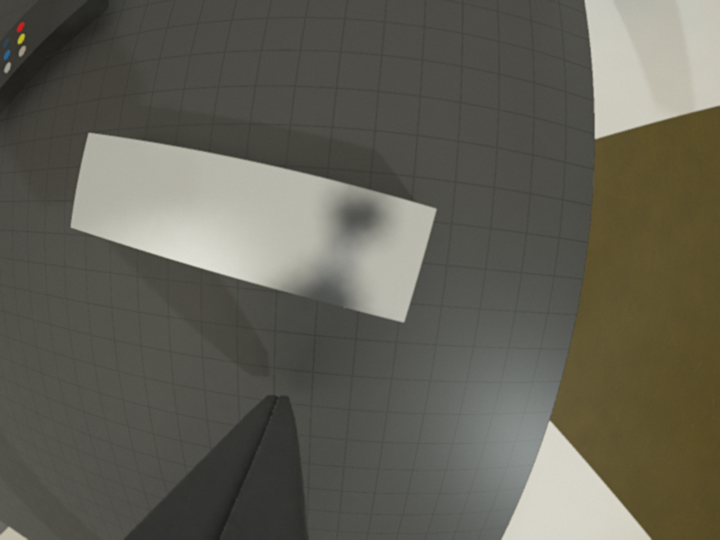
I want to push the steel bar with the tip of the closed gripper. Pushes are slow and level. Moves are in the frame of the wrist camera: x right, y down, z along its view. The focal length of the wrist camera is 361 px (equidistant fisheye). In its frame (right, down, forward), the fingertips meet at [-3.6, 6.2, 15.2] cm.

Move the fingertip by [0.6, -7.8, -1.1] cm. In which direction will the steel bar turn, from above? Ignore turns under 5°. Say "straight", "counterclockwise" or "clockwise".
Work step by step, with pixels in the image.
The push goes from [279, 406] to [284, 229].
In the image, it goes mostly up.
The center of mass is at [233, 214].
The push's line passes right of the center of mass.
Pushing up, right of the center of mass, turns it counterclockwise.
Answer: counterclockwise

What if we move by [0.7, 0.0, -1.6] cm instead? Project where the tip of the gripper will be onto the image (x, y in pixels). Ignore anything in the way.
[287, 421]

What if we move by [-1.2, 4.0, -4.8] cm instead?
[233, 539]

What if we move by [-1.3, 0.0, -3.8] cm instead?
[224, 440]
